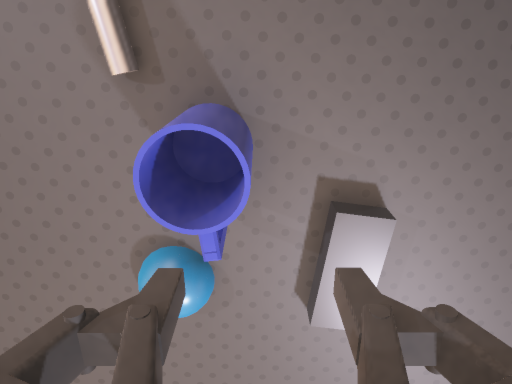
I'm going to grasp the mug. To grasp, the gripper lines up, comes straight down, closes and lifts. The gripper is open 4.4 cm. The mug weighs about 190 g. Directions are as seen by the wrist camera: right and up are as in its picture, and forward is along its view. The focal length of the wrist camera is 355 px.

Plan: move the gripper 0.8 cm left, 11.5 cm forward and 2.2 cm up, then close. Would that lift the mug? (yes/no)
yes

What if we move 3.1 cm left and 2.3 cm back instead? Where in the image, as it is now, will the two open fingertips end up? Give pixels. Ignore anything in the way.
[27, 307] and [218, 306]

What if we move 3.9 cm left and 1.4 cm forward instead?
[76, 270] and [207, 270]
